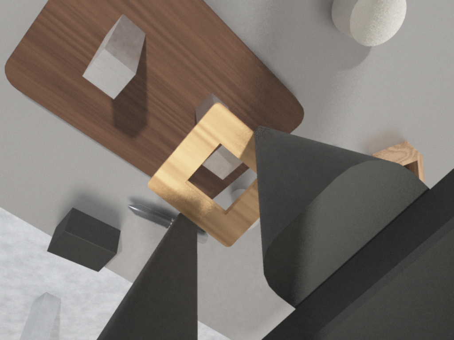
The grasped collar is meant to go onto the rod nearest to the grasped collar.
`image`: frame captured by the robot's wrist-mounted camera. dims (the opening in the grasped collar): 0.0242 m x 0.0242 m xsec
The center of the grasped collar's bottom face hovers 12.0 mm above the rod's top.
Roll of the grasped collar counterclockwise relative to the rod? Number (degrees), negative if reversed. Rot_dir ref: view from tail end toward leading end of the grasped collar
3
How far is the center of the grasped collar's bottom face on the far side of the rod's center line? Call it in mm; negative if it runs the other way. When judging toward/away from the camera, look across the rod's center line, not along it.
-1
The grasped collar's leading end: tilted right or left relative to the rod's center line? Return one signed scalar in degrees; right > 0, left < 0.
4
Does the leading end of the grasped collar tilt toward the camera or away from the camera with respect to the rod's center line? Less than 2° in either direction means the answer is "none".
away
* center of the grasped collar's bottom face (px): [223, 176]
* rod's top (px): [222, 162]
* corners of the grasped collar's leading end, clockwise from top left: [217, 100], [299, 171], [228, 243], [147, 181]
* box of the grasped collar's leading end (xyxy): [147, 100, 299, 243]
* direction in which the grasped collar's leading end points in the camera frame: [0.00, -0.31, 0.95]
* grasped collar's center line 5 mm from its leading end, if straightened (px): [224, 183]
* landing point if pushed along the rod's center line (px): [220, 162]
